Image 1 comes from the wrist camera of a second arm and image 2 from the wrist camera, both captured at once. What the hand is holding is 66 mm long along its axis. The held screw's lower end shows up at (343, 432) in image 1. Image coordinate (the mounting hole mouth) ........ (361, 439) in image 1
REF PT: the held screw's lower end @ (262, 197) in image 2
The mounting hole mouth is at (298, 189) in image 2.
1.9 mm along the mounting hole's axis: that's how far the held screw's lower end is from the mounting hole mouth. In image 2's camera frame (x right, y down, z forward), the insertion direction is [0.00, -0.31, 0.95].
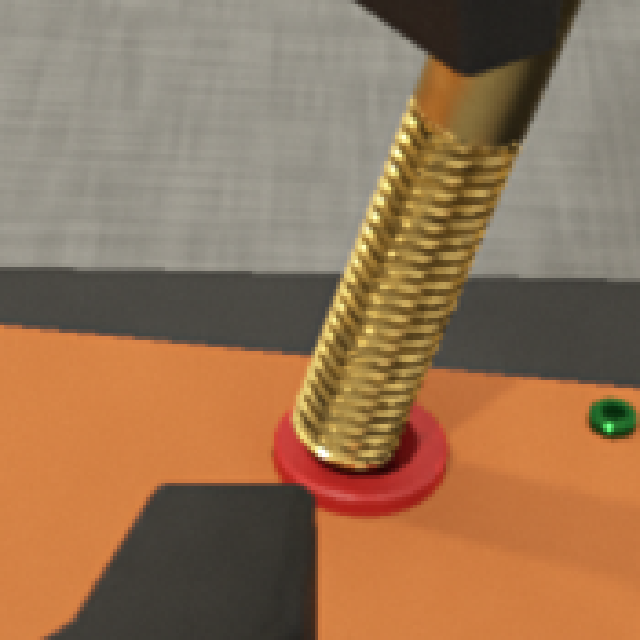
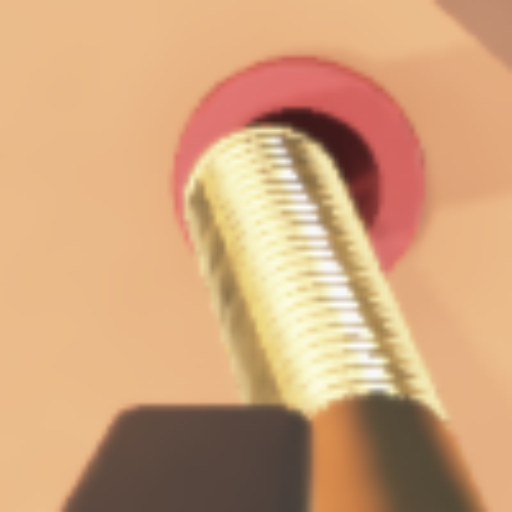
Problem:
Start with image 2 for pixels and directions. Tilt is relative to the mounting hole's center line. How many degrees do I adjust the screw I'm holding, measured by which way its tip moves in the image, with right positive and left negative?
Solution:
12.1°
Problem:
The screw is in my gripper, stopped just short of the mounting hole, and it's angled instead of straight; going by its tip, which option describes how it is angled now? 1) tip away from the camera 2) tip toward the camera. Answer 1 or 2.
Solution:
2
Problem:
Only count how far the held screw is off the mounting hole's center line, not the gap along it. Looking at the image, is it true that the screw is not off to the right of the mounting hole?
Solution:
Yes
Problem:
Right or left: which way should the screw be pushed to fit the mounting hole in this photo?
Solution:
It should be pushed to the right.
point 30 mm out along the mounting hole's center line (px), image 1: (382, 161)
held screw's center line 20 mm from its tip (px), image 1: (412, 259)
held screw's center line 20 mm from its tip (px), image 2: (316, 342)
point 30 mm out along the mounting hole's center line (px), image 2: (280, 342)
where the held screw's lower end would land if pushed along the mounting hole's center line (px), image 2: (263, 189)
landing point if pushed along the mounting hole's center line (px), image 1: (342, 448)
